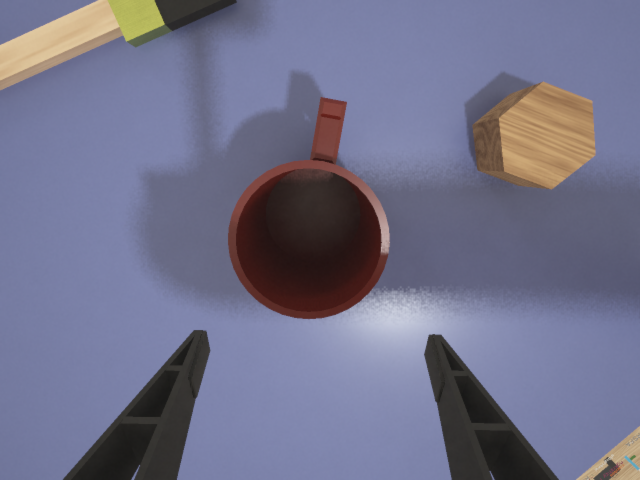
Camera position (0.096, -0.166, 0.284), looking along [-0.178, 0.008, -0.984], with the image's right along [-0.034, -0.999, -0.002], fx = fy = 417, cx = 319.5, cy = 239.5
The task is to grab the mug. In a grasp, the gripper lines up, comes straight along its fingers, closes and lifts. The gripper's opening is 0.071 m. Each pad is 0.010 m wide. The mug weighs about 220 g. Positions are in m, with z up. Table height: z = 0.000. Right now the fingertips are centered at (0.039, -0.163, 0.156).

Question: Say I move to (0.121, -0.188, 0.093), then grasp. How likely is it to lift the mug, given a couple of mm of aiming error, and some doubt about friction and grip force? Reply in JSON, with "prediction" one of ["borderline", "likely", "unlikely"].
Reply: {"prediction": "unlikely"}

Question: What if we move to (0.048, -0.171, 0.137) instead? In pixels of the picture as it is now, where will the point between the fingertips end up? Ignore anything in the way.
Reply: (337, 296)

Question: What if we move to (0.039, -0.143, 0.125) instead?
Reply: (267, 311)
